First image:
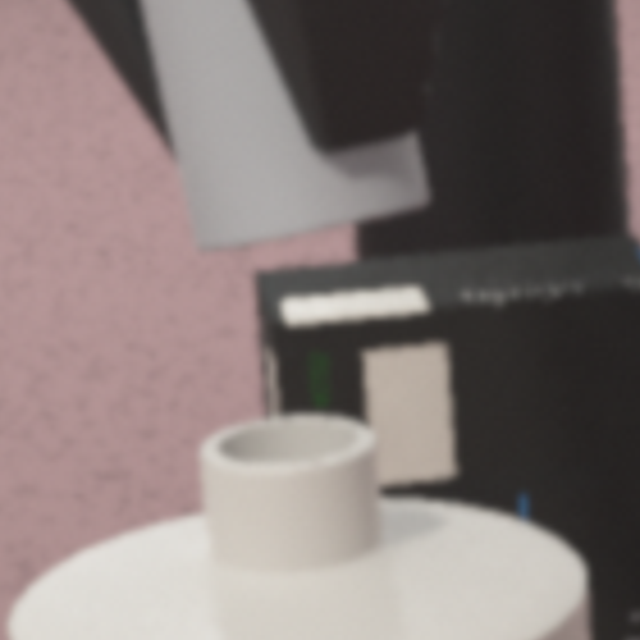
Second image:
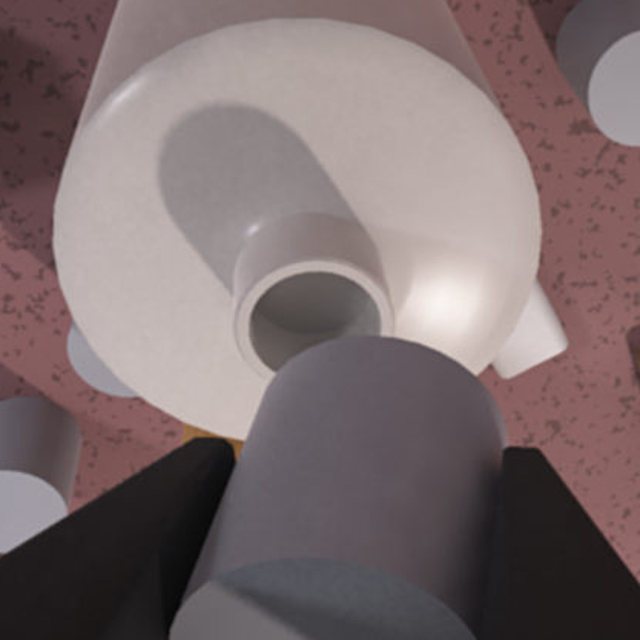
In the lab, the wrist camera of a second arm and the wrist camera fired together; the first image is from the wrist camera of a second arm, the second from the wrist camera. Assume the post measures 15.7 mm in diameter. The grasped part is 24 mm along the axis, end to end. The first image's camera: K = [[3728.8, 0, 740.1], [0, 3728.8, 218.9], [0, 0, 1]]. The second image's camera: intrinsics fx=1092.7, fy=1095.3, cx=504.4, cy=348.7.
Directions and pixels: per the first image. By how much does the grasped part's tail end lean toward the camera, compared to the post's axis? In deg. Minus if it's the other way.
-12
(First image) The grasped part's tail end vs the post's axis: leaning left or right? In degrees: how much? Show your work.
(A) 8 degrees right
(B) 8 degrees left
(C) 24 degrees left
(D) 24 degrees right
Leading end at (313, 228)
10 mm back along its center line: (289, 116)
If it were straight, that would be at (305, 116)
The difference has a component of 15.7 px left
At about 11.58 px/mm, that's 15.7 / 11.58 = 1.4 mm
Its tail end leans asin(1.4 / 10) = 8° that way, so its leading end points right
Answer: B
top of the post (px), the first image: (287, 442)
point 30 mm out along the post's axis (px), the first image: (262, 115)
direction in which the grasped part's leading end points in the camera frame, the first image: [0.21, 0.98, 0.06]
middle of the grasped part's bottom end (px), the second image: (383, 437)
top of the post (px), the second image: (315, 328)
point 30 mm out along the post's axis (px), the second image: (337, 541)
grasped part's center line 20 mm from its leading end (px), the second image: (339, 626)
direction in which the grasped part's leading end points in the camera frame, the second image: [0.06, -0.57, 0.82]
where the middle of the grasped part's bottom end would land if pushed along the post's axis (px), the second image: (361, 309)
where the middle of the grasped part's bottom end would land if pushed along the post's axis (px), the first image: (330, 449)
